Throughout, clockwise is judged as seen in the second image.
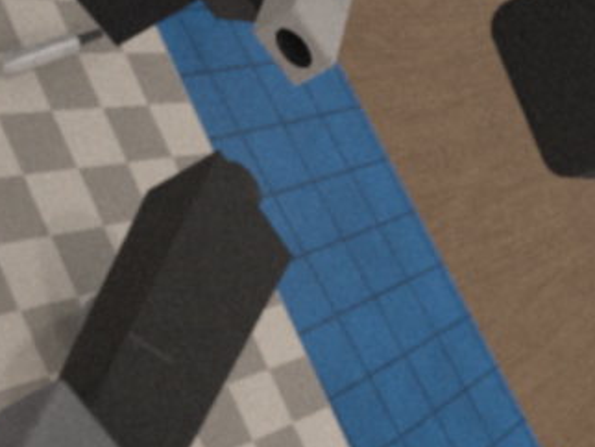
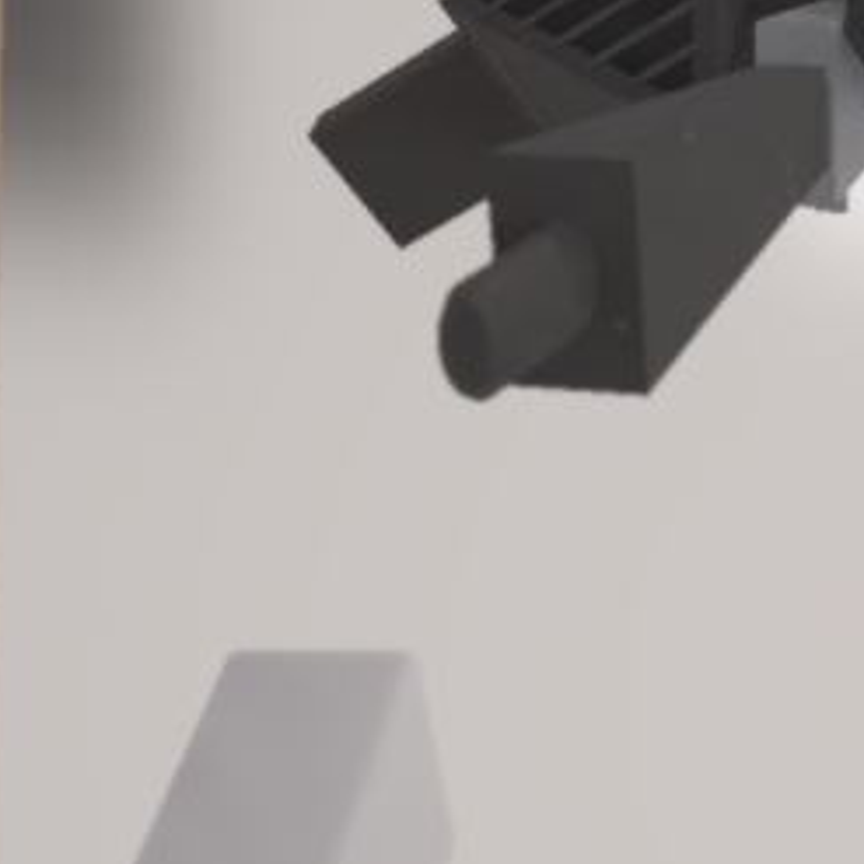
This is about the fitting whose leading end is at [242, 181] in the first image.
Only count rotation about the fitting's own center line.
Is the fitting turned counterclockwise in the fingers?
No

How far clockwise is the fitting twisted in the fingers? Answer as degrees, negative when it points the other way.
30
